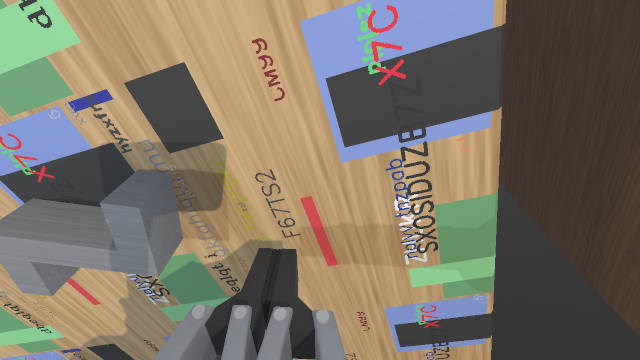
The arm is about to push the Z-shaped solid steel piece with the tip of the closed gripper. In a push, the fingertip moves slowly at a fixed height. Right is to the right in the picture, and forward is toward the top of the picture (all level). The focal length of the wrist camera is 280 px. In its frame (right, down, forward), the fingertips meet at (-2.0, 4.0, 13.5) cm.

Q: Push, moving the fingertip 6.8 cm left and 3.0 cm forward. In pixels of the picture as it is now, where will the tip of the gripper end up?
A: (117, 211)

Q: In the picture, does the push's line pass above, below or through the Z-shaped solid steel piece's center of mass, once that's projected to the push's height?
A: Above it

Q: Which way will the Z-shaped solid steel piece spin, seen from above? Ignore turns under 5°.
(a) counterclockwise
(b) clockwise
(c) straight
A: a

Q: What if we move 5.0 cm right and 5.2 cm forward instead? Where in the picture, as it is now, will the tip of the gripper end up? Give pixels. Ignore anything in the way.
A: (401, 174)
